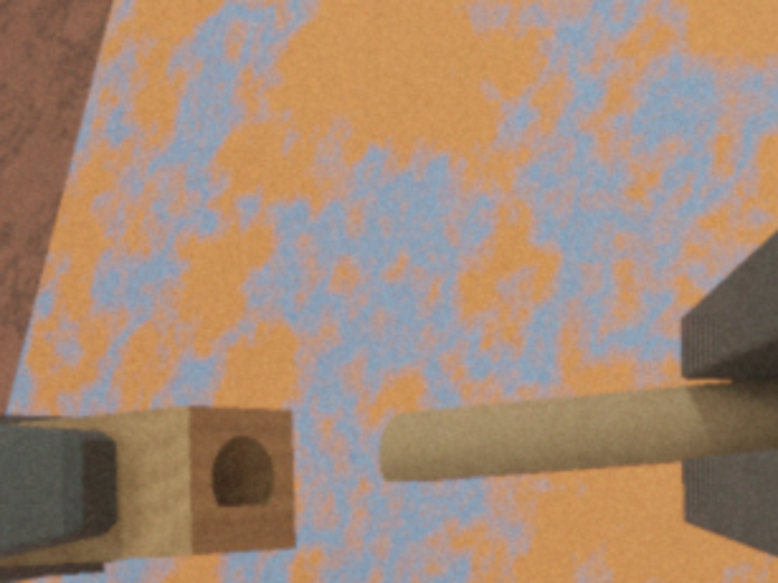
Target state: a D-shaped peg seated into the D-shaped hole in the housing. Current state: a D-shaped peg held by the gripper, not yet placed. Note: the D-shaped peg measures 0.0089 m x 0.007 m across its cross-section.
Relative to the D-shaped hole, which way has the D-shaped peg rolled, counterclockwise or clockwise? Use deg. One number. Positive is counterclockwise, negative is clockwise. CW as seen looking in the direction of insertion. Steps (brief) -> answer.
Across its tip, its midline runs from (406, 421) to (408, 491)
Matched to the D-shaped hole, that would run from (406, 421) to (408, 491)
So it's rolled about 0°
Final answer: 0
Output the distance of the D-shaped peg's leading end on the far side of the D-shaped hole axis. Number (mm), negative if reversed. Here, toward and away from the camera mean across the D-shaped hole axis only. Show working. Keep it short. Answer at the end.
Tip at (407, 456), D-shaped hole at (244, 479)
Gap along the axis ≈ 24.9 mm
Pushed straight in, it lands at (216, 472)
Its miss has a component of 27.1 px toward the camera
Scale that way ≈ 6.78 px/mm
Offset = 27.1 / 6.78 = 4.0 mm
Final answer: -4.0
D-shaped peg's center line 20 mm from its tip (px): (577, 442)
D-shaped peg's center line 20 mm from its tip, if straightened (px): (577, 442)
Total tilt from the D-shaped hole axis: 0 degrees
